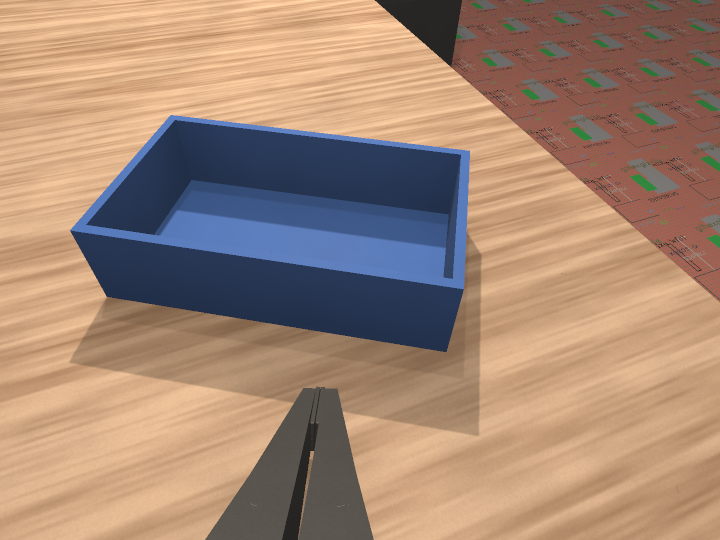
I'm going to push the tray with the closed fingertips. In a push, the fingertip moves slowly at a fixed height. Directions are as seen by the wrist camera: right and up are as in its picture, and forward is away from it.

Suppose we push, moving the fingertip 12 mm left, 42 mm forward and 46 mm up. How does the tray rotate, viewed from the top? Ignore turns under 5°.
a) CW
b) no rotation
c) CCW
b

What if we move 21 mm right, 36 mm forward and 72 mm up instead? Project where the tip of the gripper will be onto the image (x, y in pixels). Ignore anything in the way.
(380, 197)

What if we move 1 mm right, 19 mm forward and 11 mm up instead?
(326, 357)

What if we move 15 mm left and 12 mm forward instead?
(281, 389)

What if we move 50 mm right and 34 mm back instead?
(501, 433)

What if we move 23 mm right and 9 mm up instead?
(391, 370)

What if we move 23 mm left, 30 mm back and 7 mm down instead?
(226, 453)
